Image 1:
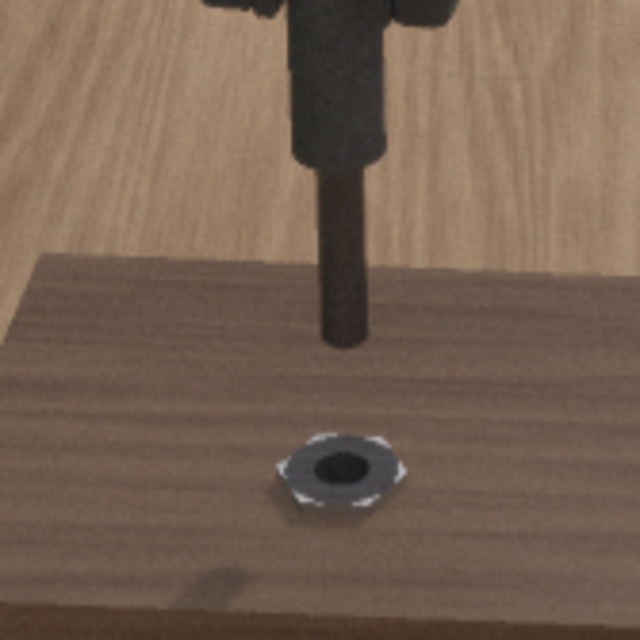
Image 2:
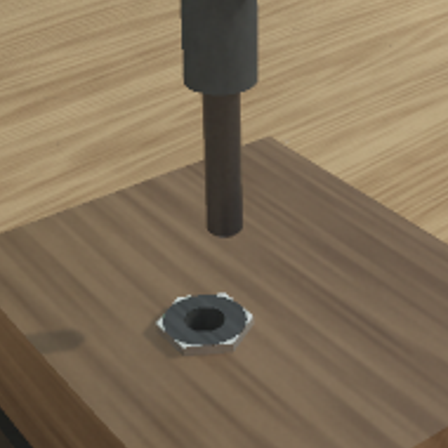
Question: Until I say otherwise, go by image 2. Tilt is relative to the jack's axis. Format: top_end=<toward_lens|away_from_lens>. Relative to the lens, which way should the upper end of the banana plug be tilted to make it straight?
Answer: top_end=toward_lens
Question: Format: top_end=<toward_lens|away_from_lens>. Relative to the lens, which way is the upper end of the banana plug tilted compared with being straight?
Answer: top_end=away_from_lens
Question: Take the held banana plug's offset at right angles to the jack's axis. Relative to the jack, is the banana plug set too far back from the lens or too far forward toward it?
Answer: Too far back from the lens, 1.8 mm.
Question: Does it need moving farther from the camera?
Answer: No.
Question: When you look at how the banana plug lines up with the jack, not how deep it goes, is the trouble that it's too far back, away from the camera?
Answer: Yes
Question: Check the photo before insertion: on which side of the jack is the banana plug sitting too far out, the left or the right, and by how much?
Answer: The right, 2.7 mm
